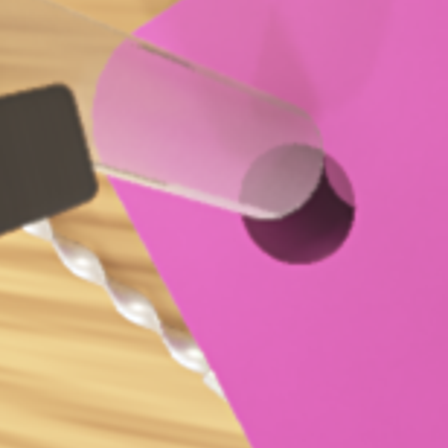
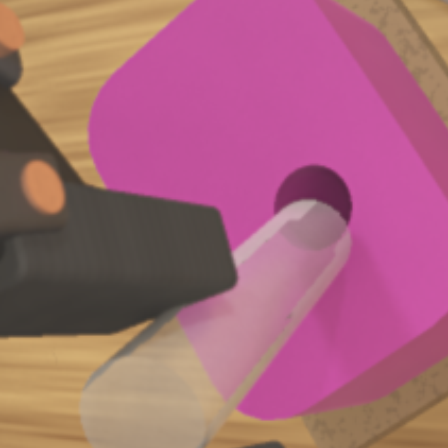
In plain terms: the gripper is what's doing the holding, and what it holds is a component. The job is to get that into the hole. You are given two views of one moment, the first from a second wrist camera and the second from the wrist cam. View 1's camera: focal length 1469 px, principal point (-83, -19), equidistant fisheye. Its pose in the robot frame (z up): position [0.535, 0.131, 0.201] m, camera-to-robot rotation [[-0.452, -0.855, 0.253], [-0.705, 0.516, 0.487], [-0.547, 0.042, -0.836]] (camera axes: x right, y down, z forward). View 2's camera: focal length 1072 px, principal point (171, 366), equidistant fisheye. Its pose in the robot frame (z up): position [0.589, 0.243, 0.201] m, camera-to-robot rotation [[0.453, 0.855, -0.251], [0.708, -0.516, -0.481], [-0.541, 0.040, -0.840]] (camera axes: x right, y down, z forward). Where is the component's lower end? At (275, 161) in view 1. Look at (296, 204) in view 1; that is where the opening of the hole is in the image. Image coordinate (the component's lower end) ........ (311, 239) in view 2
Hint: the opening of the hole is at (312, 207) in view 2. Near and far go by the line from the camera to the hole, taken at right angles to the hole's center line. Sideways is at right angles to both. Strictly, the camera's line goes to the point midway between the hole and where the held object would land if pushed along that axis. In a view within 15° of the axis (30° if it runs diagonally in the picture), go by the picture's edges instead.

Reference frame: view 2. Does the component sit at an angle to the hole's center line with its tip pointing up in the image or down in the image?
up

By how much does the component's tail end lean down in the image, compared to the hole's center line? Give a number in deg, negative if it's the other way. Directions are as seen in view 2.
+15

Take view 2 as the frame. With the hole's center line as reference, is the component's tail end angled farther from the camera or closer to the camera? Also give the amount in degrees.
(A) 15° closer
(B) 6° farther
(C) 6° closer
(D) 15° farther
A

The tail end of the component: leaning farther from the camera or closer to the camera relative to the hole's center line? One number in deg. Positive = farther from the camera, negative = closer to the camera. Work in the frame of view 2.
-15

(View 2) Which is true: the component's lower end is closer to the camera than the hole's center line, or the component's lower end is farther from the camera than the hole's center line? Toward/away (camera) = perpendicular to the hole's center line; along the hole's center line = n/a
closer

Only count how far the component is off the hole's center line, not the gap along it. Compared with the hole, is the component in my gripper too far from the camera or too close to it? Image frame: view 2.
It's too close to the camera.
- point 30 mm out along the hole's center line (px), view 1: (194, 262)
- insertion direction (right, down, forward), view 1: [0.55, -0.04, 0.84]
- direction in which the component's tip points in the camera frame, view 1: [0.67, 0.27, 0.69]
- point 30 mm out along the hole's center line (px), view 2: (217, 188)
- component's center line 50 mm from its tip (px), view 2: (212, 344)
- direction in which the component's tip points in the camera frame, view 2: [0.34, -0.35, 0.87]
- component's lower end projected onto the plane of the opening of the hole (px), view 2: (320, 240)
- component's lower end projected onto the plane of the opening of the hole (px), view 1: (285, 156)
